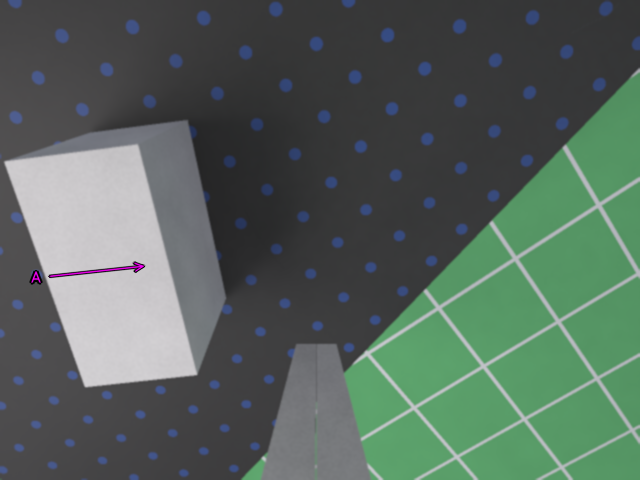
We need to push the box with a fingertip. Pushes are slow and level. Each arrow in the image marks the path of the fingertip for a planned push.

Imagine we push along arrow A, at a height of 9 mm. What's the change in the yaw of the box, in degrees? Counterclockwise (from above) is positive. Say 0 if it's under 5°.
24
